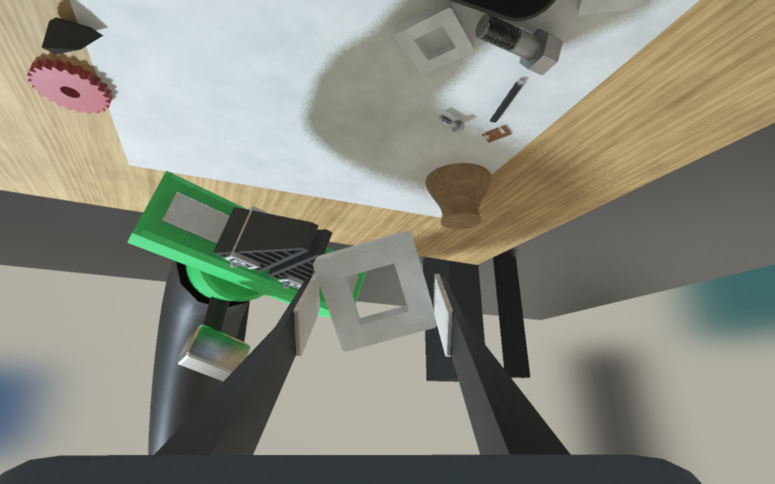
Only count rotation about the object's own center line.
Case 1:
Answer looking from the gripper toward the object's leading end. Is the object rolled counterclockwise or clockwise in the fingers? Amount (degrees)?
17° counterclockwise

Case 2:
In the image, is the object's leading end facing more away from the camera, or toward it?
away

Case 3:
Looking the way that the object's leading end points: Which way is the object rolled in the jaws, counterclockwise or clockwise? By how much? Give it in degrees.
17° counterclockwise

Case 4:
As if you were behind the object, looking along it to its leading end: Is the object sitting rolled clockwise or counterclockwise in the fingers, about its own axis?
counterclockwise
